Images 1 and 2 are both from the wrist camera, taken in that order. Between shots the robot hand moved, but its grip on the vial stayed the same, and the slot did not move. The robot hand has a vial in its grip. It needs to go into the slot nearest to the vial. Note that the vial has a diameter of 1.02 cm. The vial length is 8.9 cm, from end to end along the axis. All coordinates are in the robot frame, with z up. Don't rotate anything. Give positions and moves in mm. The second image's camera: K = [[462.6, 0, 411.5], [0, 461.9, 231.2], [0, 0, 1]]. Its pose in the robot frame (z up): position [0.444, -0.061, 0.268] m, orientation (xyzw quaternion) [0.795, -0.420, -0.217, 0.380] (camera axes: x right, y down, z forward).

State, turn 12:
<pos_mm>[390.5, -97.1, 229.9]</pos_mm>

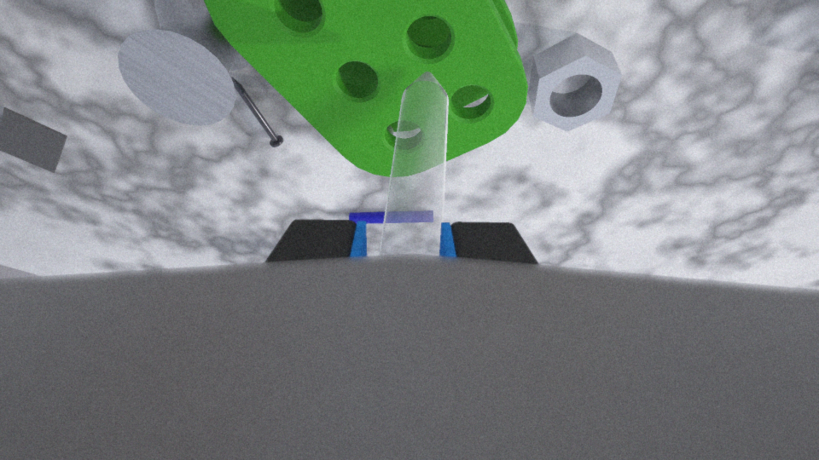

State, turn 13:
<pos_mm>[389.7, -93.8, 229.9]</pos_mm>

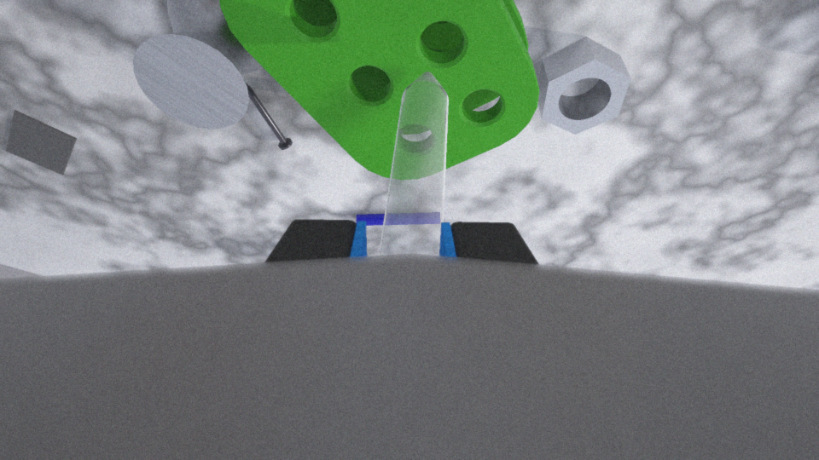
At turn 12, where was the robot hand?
[390.5, -97.1, 229.9]

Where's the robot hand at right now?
[389.7, -93.8, 229.9]
